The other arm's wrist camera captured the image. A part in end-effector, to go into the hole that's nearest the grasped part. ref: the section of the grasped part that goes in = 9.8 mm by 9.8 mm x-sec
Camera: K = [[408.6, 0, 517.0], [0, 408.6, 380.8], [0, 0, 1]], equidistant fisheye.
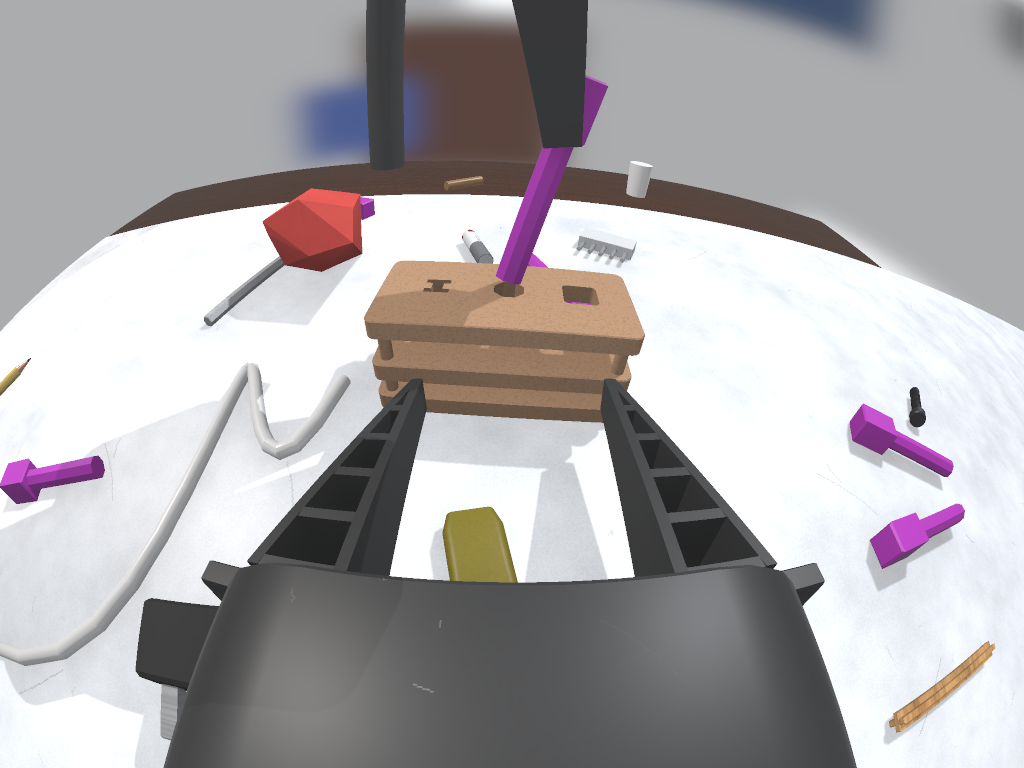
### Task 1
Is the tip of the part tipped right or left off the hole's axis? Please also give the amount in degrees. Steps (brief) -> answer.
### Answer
Tip at [508, 278]
50 mm back along its center line: [555, 154]
If it were straight, that would be at [517, 147]
The difference has a component of 39.2 px right
At about 2.98 px/mm, that's 39.2 / 2.98 = 13.2 mm
Its top leans asin(13.2 / 50) = 15° that way, so its tip points left
Final answer: left, 15°

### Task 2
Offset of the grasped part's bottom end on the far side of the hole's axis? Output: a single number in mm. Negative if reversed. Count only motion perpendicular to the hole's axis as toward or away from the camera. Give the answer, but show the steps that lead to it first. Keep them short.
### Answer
Tip at [508, 278], hole at [509, 289]
Gap along the axis ≈ 3.2 mm
Pushed straight in, it lands at [507, 285]
Its miss has a component of 3.5 px farther from the camera
Scale that way ≈ 1.28 px/mm
Offset = 3.5 / 1.28 = 2.7 mm
Final answer: 2.7

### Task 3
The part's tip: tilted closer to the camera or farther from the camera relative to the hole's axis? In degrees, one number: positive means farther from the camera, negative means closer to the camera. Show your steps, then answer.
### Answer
If it were straight, the part would be seen about 62° from end-on
It's seen about 73° from end-on
Its top leans 73 - 62 = 11° farther from the camera, so its tip points closer to the camera
Final answer: -11
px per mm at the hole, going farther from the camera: 1.3
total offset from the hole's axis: 2.8 mm
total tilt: 18°
